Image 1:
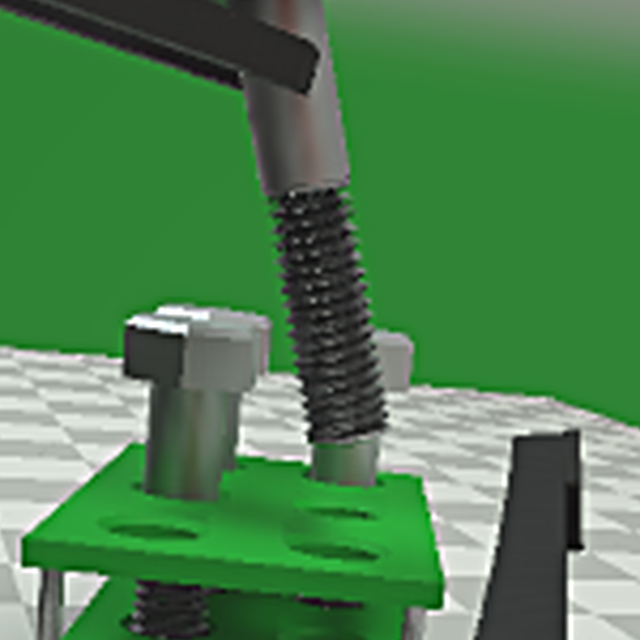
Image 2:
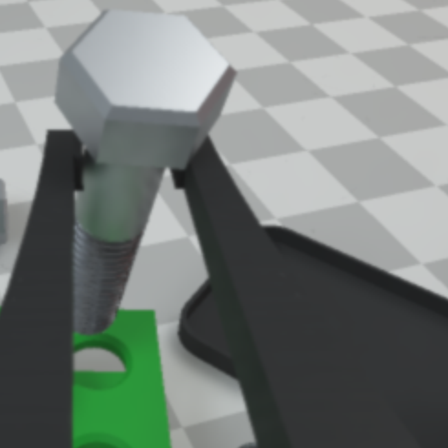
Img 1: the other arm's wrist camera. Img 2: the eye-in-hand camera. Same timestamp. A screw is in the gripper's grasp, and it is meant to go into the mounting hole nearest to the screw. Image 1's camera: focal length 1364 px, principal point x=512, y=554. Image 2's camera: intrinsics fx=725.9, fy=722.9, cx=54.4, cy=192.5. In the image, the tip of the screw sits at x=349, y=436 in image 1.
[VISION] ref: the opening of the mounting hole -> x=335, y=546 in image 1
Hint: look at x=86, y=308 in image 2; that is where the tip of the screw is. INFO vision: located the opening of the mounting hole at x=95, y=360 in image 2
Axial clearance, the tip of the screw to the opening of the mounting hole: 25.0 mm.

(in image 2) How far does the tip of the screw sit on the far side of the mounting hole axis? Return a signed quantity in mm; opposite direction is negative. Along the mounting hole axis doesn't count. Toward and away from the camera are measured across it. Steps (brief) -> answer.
Image 2: bottom at x=86, y=308, mounting hole at x=95, y=360
Image 1: bottom at x=349, y=436, mounting hole at x=335, y=546
Let g be the gap along the axis, d the offset away from image 2's camera, and s the offset to the right in image 2
s ≈ -4.2 mm
In image 2 it looks 15.7 mm out along the axis: 0.63 g + 0.78 d + 0.01 s = 15.7
In image 1 it looks 25.3 mm out along the axis: 0.98 g - 0.02 d - 0.22 s = 25.3
Solving: g = 24.9 mm, d = 0.1 mm
Answer: 0.1
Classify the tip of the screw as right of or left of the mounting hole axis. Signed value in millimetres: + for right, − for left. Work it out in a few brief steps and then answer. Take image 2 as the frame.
Bottom at x=86, y=308, mounting hole at x=95, y=360
Gap along the axis ≈ 25.0 mm
Pushed straight in, it lands at x=83, y=359
Its miss has a component of 12.4 px left
Scale that way ≈ 2.95 px/mm
Offset = 12.4 / 2.95 = 4.2 mm
Answer: -4.2
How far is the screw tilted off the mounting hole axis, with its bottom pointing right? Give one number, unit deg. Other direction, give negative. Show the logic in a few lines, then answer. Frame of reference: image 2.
Bottom at x=86, y=308
50 mm back along its center line: x=108, y=222
If it were straight, that would be at x=93, y=184
The difference has a component of 17.4 px right
At about 3.71 px/mm, that's 17.4 / 3.71 = 4.7 mm
Its rear end leans asin(4.7 / 50) = 5° that way, so its bottom points left
Answer: -5
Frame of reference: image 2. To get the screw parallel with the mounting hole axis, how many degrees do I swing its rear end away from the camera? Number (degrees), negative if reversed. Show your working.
If it were straight, the screw would be seen about 43° from end-on
It's seen about 28° from end-on
Its rear end leans 43 - 28 = 15° toward the camera, so its bottom points away from the camera
Answer: 15
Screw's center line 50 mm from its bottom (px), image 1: x=311, y=212
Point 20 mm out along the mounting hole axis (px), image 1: x=345, y=460
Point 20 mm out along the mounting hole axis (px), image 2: x=98, y=320
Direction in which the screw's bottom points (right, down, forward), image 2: [-0.08, 0.59, 0.81]
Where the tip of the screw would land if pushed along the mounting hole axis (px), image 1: x=337, y=543
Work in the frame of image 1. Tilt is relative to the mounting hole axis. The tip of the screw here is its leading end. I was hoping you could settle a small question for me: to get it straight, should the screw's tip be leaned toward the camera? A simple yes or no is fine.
Yes
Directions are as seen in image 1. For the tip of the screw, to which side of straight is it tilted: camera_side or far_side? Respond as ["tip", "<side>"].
["tip", "far_side"]
